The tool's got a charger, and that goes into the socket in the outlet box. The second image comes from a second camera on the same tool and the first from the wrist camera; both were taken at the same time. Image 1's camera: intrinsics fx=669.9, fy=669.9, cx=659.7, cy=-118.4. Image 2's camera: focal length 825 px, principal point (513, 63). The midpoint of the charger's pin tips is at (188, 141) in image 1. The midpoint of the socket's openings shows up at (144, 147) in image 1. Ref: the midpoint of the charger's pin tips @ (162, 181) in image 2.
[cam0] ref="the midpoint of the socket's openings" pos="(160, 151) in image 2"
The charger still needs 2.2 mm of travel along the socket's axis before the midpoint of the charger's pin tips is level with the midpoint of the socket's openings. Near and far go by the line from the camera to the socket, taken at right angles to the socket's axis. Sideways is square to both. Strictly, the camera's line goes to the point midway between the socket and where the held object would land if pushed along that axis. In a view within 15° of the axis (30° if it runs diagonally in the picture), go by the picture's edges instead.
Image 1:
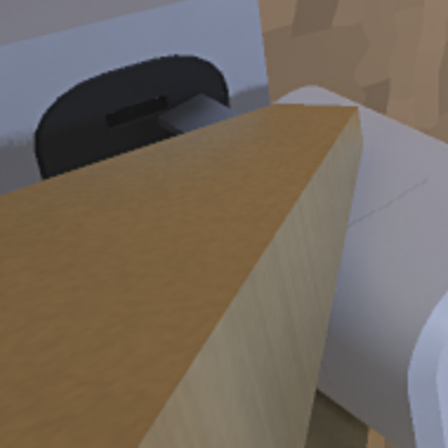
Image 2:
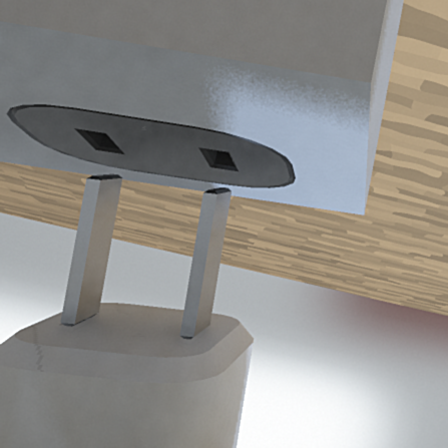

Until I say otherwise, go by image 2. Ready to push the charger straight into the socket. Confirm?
No. Swing the charger's rear end 6 degrees left and 16 degrees towards the camera, pivoting on its tip. Twist it 3 degrees clockwise, as seen from its rear end. Move the charger 1.1 mm left and 5.0 mm towards the camera. Then slide it straight in.
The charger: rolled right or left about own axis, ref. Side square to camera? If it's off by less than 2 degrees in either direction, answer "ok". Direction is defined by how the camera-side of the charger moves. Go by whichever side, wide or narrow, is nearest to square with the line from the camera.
Left
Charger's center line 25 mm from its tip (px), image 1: (293, 201)
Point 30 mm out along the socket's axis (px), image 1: (196, 274)
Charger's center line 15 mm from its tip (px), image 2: (139, 315)
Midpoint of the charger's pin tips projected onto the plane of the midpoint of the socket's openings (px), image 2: (167, 163)
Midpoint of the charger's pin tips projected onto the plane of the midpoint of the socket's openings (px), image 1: (184, 134)
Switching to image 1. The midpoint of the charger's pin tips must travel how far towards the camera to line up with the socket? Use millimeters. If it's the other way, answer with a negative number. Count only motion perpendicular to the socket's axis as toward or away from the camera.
1.0
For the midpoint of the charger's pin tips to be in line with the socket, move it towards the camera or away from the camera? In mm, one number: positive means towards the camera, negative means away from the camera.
1.0
